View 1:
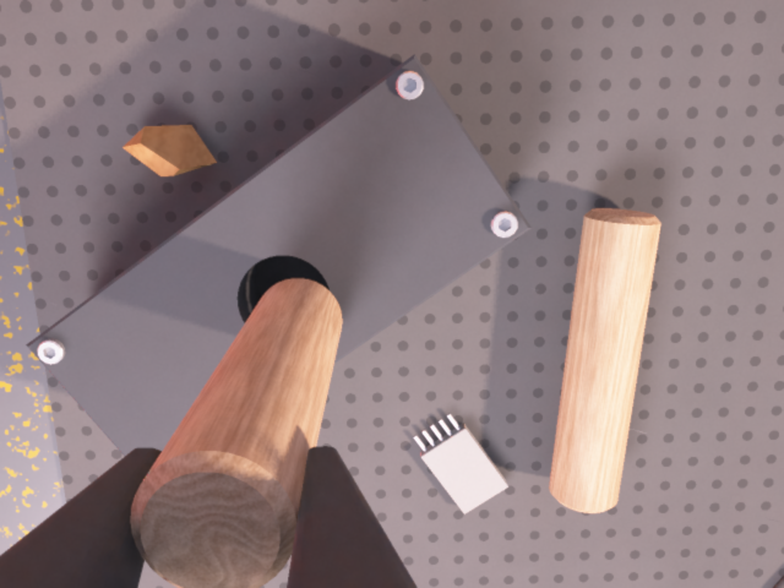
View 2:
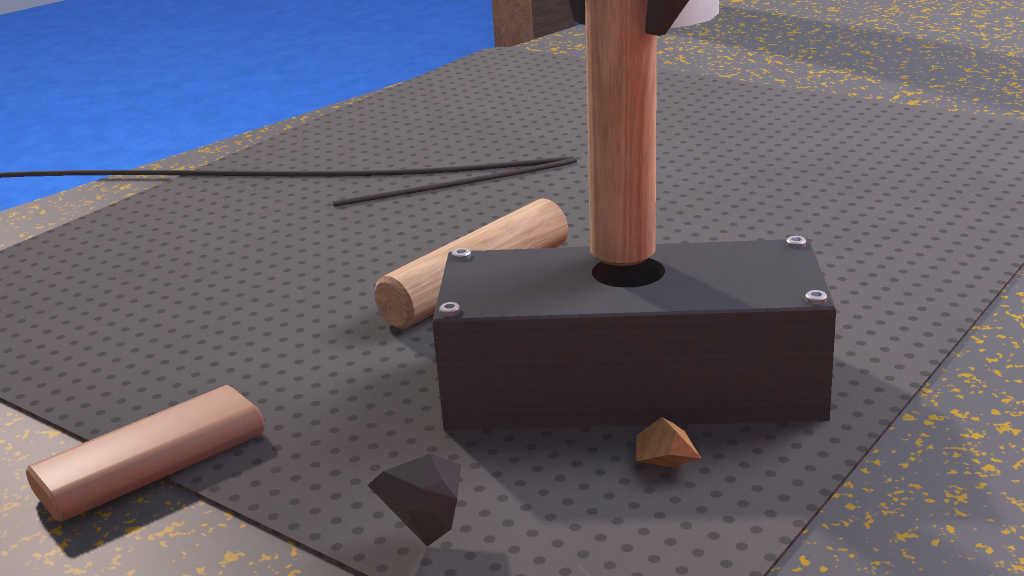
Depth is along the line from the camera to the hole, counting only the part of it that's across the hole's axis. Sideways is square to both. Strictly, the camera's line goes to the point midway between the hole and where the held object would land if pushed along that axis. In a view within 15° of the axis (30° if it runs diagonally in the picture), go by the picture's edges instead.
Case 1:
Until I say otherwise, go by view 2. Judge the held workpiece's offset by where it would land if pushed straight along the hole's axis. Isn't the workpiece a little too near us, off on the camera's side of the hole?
No

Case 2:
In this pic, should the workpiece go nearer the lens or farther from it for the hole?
Nearer

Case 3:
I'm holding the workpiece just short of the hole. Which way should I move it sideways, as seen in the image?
Right.

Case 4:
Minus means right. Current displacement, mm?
1.8 mm

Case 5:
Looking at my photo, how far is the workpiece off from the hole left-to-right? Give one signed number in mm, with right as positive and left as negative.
-1.8 mm
